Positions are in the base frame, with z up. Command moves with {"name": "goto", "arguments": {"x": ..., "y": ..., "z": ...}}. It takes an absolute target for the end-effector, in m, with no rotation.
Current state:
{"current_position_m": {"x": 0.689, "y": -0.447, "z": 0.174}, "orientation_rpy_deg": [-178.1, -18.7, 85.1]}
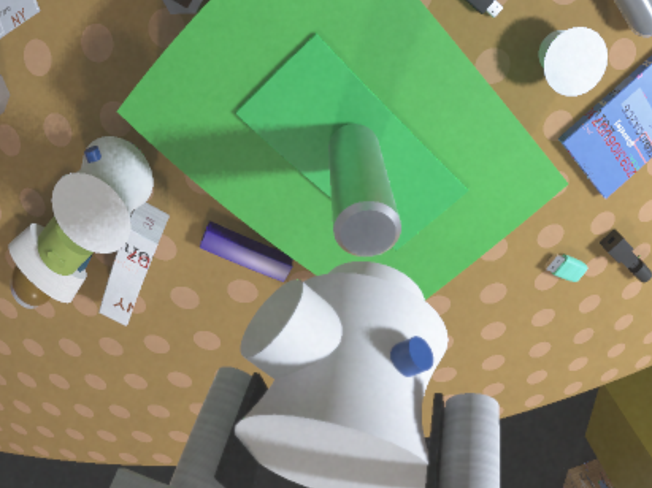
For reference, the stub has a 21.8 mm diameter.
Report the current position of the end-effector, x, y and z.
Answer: {"x": 0.689, "y": -0.447, "z": 0.174}

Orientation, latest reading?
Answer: [-178.1, -18.7, 85.1]
